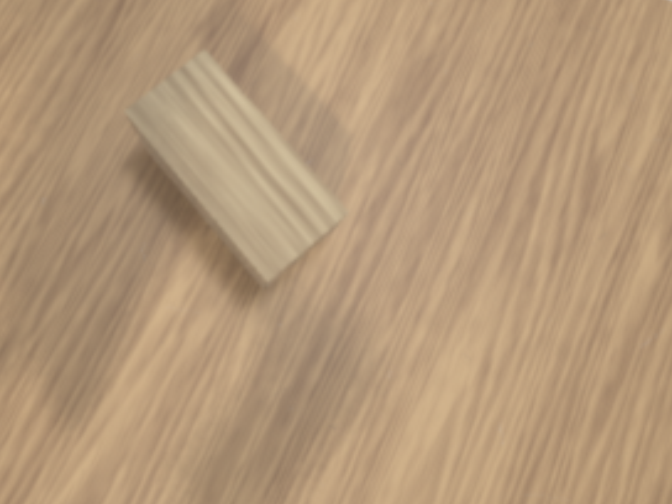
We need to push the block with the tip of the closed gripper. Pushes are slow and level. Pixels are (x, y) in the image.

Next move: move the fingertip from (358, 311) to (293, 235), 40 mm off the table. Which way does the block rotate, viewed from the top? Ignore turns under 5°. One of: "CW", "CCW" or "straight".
straight
